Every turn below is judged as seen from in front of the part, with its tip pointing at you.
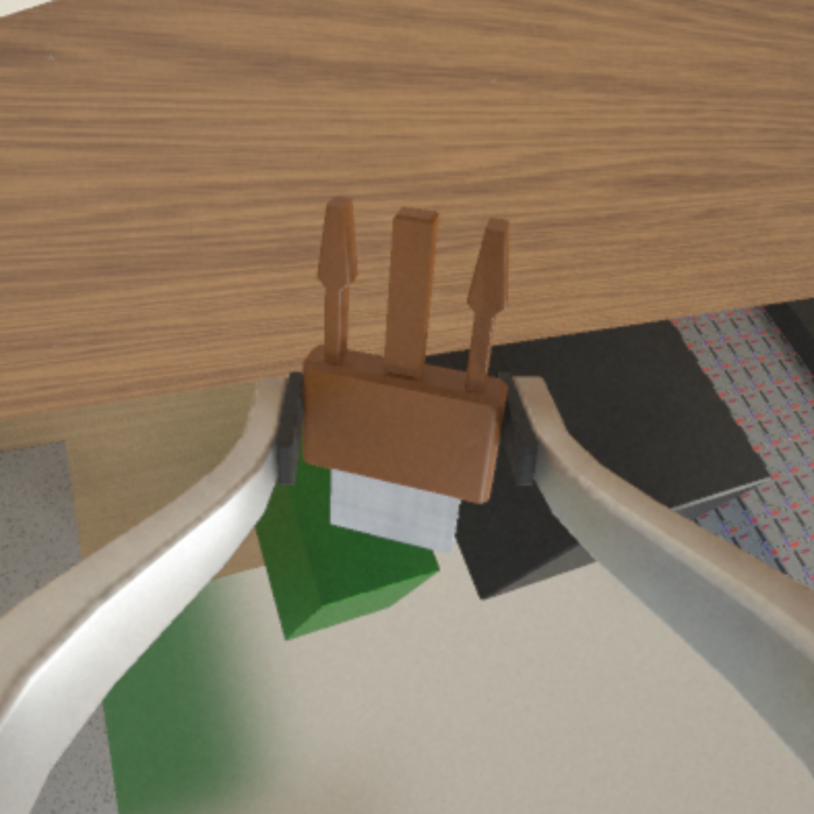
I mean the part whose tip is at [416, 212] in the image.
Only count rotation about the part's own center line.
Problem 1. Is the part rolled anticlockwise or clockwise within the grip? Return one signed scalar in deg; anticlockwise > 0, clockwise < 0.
-17
